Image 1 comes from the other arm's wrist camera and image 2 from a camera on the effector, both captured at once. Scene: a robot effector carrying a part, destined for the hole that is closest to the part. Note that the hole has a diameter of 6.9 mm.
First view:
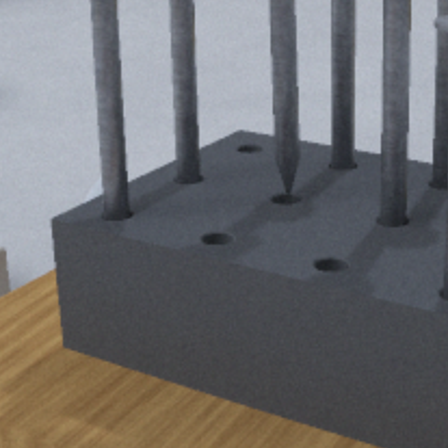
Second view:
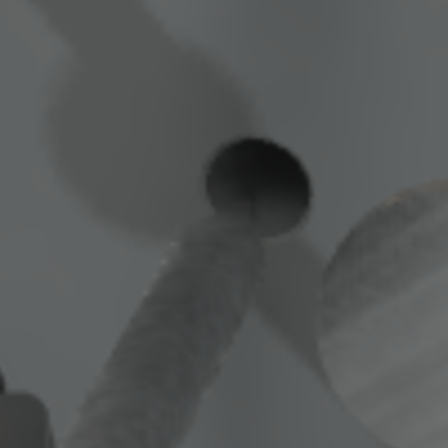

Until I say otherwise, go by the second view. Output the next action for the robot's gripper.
Tilt the part's rear end 2° left, pivoting on its leading end. Shift the part 1 mm up in the image. Then guide it straight in.

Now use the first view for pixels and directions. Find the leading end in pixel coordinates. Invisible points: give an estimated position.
(288, 194)

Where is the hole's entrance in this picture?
(285, 198)

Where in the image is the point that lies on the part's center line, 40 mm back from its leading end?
(282, 21)

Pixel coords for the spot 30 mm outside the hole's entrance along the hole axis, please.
(284, 71)

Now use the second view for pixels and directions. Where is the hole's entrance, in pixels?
(256, 191)

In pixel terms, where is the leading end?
(247, 206)

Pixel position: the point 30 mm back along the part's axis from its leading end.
(134, 420)

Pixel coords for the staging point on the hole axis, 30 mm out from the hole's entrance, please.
(122, 401)

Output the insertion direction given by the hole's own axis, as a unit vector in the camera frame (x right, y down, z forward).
[0.29, -0.45, 0.84]

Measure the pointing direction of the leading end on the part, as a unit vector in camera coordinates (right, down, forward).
[0.25, -0.45, 0.86]

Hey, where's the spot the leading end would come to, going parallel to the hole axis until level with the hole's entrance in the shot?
(251, 199)

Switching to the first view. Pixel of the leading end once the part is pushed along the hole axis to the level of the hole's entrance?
(288, 198)

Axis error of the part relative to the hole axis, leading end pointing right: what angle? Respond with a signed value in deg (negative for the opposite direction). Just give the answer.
+1

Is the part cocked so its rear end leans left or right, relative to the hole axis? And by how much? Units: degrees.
Left, 1°

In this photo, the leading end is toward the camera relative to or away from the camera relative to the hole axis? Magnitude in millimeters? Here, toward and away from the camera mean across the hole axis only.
0 mm

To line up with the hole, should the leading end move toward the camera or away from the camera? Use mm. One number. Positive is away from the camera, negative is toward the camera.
0
